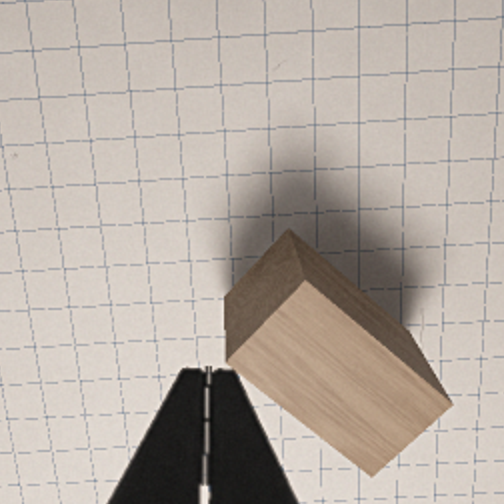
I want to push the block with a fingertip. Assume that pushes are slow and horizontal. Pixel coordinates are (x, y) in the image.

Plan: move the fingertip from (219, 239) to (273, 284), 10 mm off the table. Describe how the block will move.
It slides along with almost no turn.
